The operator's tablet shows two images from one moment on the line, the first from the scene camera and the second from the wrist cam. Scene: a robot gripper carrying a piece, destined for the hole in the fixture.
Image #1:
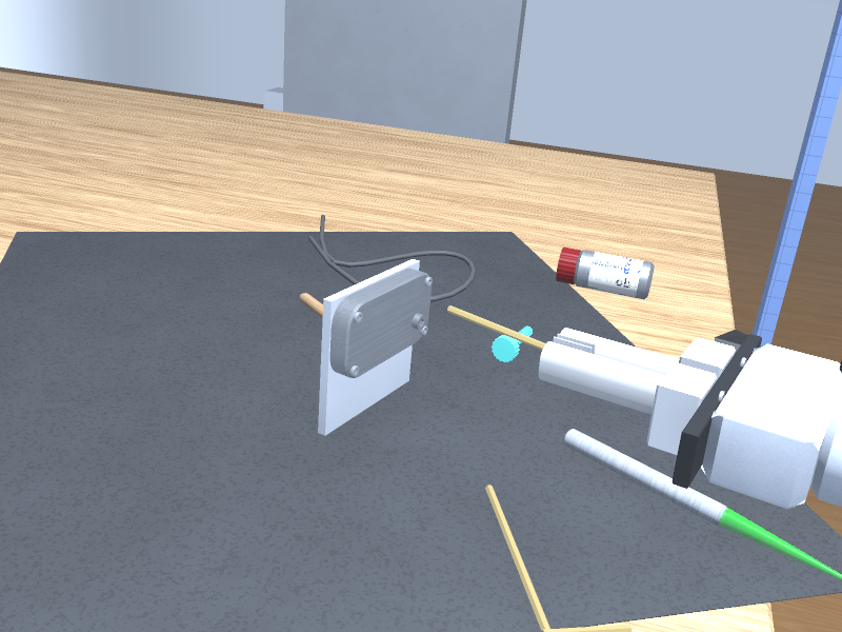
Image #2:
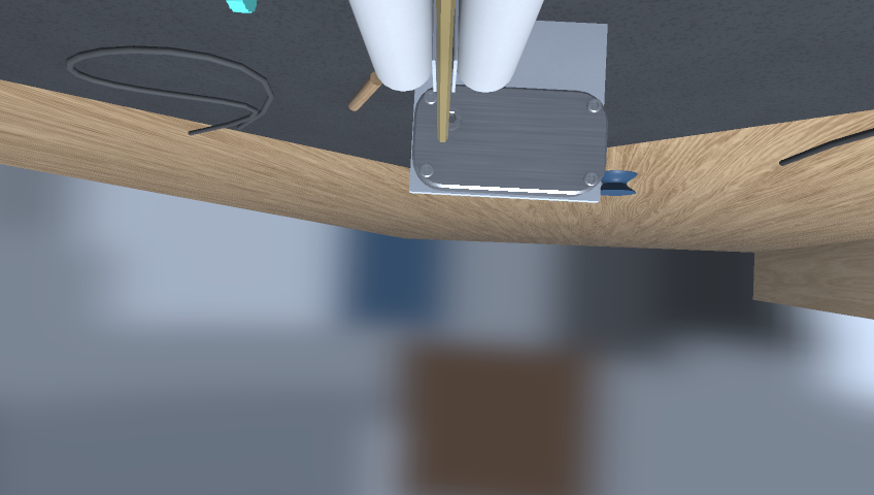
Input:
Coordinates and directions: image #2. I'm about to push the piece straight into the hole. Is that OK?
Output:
No. Tilt the piece's back end 4° toward the bottom of the picture, pivoting on its tip. Roll it 2° clockwise, as seen from its back end. Move the piece 3 mm right and 10 mm toward the top of the picture. Then slide it straight in.
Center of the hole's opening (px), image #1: (421, 322)
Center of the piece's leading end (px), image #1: (448, 308)
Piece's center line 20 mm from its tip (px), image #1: (486, 323)
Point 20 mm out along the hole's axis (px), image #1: (458, 334)
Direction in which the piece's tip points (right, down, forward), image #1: [-0.83, -0.34, 0.43]
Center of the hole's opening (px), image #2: (450, 117)
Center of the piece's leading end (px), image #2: (442, 137)
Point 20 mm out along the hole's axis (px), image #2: (452, 98)
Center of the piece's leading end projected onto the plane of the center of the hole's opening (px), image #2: (442, 146)
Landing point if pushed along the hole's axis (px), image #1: (426, 301)
